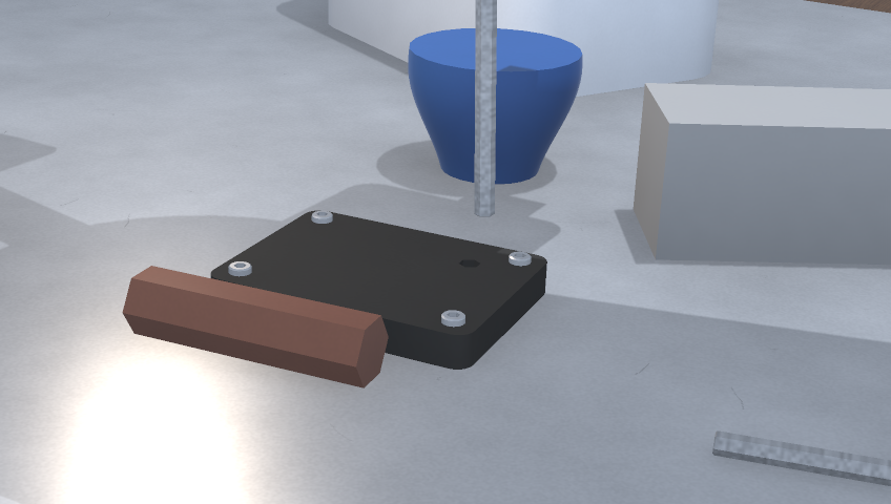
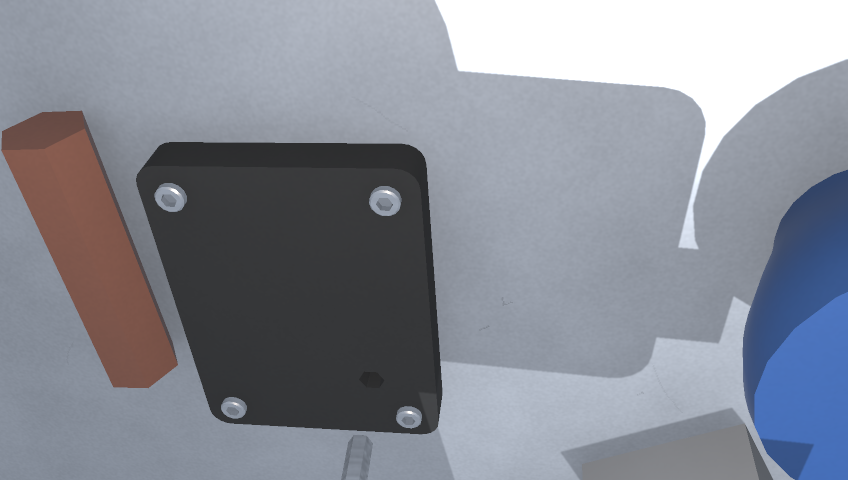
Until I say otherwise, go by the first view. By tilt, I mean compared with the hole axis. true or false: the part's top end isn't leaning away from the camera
false

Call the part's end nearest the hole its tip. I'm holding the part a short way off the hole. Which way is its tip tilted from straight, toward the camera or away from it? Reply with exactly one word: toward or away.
toward

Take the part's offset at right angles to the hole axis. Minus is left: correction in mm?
-2.7 mm

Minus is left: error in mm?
2.7 mm

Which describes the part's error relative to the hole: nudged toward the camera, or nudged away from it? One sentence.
It's nudged toward the camera.

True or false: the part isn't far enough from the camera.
True

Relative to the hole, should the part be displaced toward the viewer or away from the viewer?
Away from the viewer

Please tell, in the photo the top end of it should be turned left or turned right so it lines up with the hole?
right

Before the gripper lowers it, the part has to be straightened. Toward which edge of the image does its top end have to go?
Right

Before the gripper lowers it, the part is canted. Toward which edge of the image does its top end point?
Left
